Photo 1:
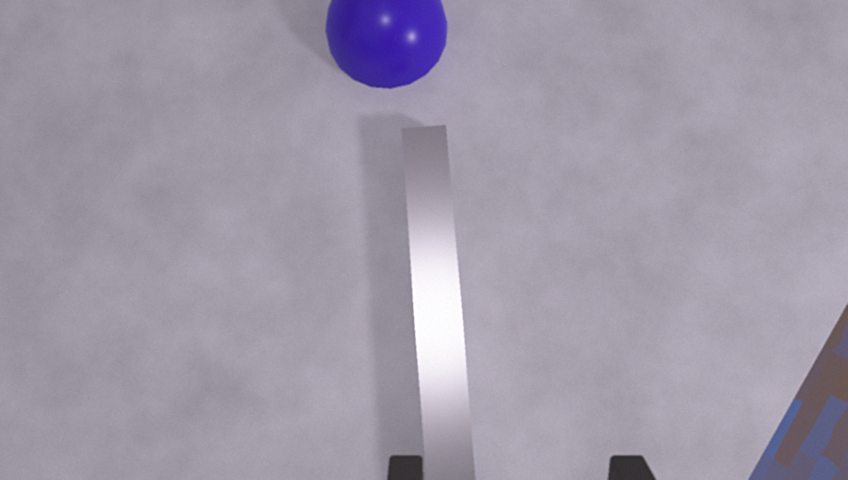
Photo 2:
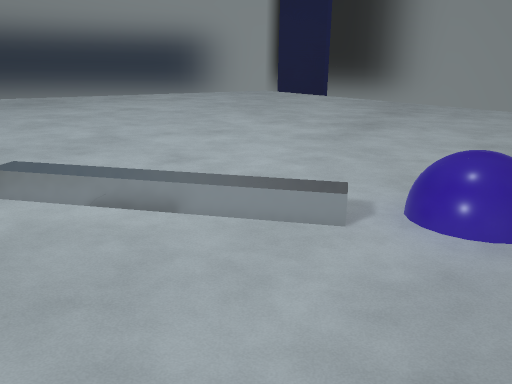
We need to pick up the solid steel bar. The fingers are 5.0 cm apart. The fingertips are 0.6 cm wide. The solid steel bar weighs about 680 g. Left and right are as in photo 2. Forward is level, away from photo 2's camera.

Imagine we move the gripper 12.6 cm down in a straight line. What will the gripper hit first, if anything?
Nothing
